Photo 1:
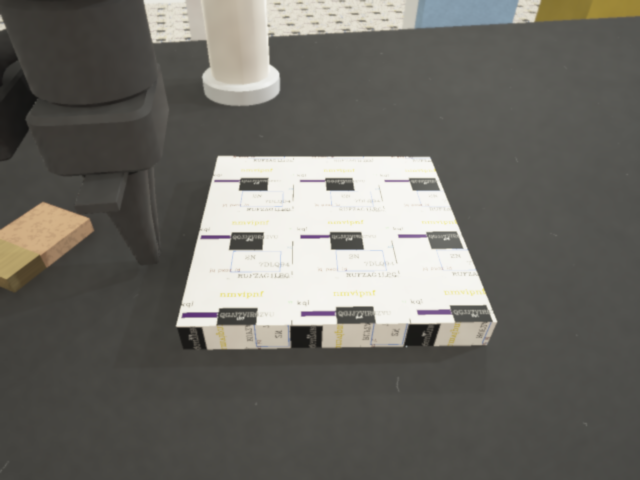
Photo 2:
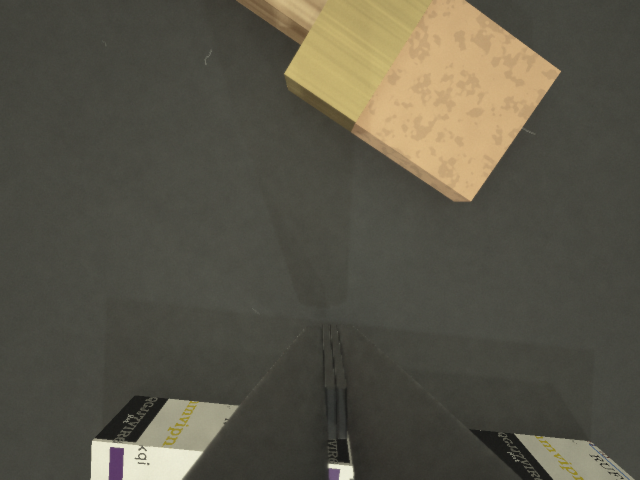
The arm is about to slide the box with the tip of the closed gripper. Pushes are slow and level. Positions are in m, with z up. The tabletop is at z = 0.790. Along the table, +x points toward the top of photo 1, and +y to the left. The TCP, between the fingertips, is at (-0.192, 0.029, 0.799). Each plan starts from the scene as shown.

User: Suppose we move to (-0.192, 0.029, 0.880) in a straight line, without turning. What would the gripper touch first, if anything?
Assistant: Nothing

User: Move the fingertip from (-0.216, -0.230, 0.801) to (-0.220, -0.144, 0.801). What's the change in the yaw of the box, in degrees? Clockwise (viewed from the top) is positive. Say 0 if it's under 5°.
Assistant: 13

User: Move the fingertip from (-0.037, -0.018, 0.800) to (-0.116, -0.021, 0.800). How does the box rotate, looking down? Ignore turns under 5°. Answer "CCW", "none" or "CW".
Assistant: CCW

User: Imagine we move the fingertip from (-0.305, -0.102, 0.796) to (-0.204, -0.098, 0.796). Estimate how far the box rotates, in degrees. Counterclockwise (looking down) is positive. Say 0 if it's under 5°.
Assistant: 0

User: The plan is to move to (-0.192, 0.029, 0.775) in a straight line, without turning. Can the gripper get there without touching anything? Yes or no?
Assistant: No

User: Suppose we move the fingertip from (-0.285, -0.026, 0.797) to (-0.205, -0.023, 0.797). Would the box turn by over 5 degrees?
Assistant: Yes.

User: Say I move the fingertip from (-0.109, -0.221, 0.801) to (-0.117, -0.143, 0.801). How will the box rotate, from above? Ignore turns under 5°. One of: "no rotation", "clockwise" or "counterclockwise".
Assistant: counterclockwise

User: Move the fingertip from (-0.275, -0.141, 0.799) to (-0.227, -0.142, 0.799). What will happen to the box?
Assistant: It slides, and turns counterclockwise by about 10° (seen from above).
